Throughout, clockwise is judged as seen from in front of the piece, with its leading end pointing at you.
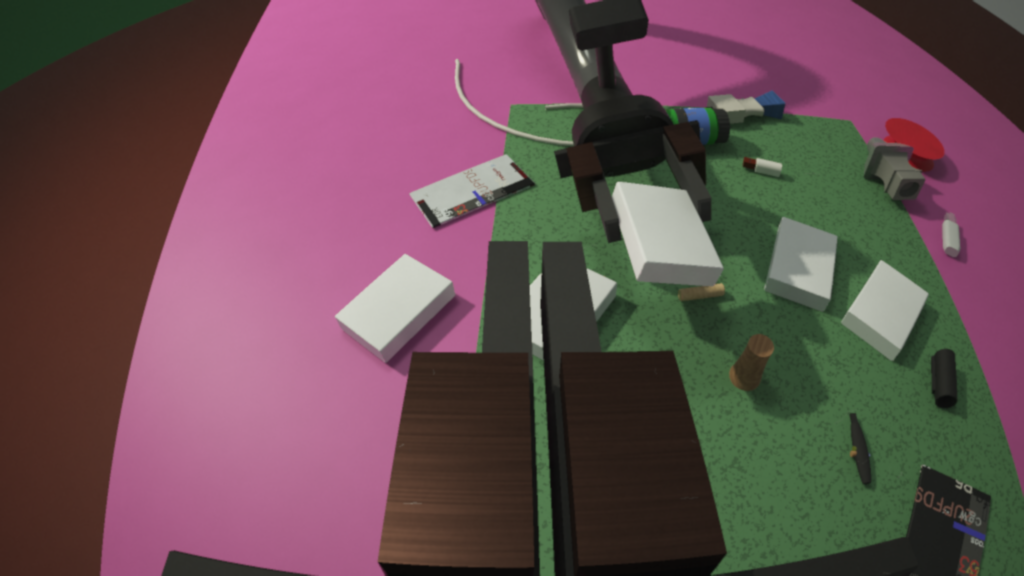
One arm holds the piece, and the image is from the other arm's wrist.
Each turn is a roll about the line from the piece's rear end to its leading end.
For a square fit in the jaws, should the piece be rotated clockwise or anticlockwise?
Anticlockwise
